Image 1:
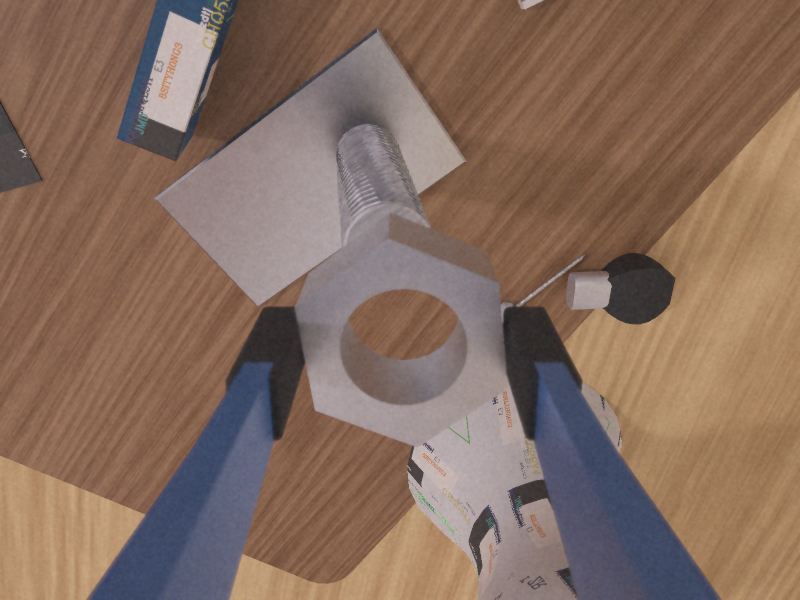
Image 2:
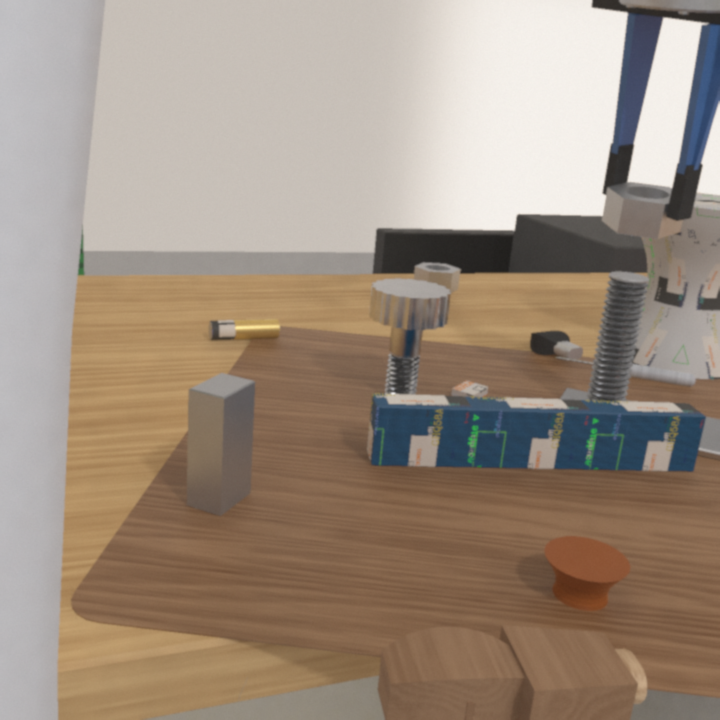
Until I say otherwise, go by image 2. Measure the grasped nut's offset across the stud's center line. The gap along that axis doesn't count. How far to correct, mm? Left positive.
1.0 mm
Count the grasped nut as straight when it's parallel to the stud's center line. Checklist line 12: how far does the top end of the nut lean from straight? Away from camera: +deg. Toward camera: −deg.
-9.3°
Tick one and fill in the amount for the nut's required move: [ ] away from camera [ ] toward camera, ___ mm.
Toward camera, 2.3 mm
